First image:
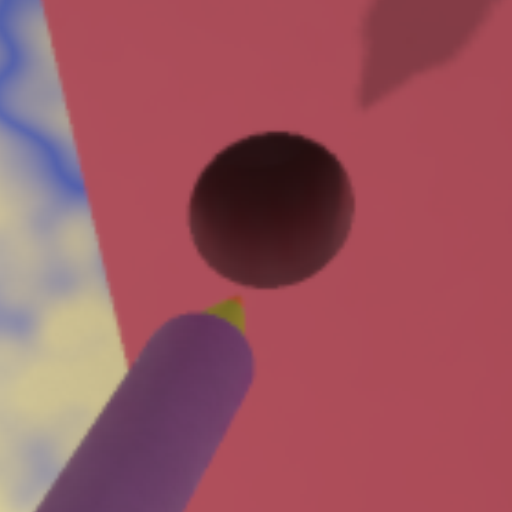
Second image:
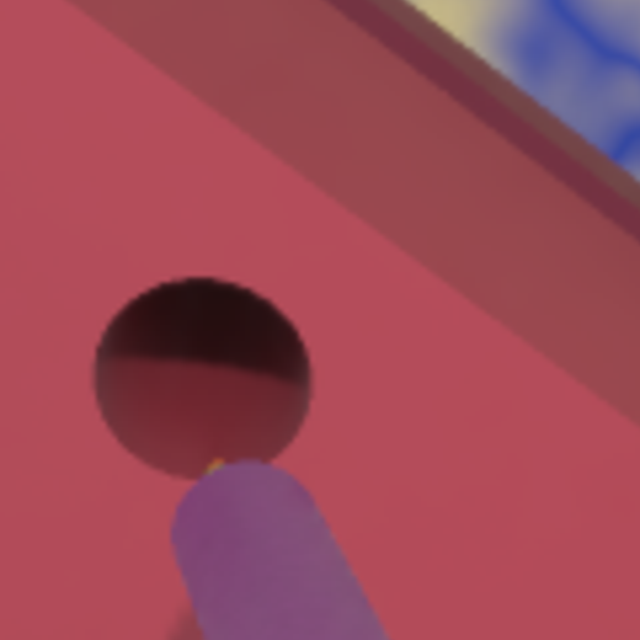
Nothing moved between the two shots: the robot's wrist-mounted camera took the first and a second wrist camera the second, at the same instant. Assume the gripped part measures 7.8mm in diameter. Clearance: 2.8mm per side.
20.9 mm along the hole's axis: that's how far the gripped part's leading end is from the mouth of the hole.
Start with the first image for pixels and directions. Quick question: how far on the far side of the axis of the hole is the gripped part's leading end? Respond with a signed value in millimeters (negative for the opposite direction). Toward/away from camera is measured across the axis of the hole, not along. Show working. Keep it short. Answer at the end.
The first image: leading end at [237, 299], hole at [270, 211]
The second image: leading end at [217, 468], hole at [203, 380]
Let g be the gap along the axis, d the offset away from the first image's camera, and s the offset to the right in the first image
s ≈ -3.1 mm
In the first image it looks 6.1 mm out along the axis: 0.29 g + 0.96 d + 0.03 s = 6.1
In the second image it looks 4.7 mm out along the axis: 0.34 g - 0.51 d + 0.79 s = 4.7
Solving: g = 21.1 mm, d = 0.1 mm
Answer: 0.1

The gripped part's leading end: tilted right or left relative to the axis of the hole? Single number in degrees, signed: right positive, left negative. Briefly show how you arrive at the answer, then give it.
Leading end at [237, 299]
30 mm back along its center line: [150, 446]
If it were straight, that would be at [246, 453]
The difference has a component of 96.0 px left
At about 15.86 px/mm, that's 96.0 / 15.86 = 6.1 mm
Its rear end leans asin(6.1 / 30) = 12° that way, so its leading end points right
Answer: 12
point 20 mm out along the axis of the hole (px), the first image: [279, 289]
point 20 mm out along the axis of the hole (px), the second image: [182, 499]
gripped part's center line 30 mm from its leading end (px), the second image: [284, 616]
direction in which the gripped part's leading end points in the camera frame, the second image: [-0.28, -0.29, 0.92]
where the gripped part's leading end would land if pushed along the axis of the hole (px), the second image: [236, 346]
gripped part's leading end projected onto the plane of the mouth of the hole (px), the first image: [232, 217]
